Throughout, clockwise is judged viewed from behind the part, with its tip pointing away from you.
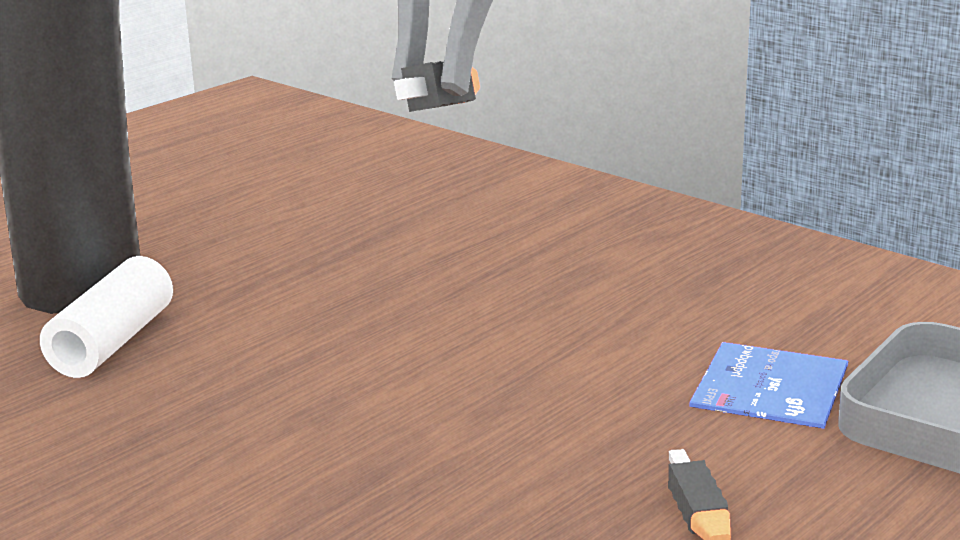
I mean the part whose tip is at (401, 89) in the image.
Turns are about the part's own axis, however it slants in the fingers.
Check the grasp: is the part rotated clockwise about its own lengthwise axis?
Yes
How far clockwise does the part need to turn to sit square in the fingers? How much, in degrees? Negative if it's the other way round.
-14.6
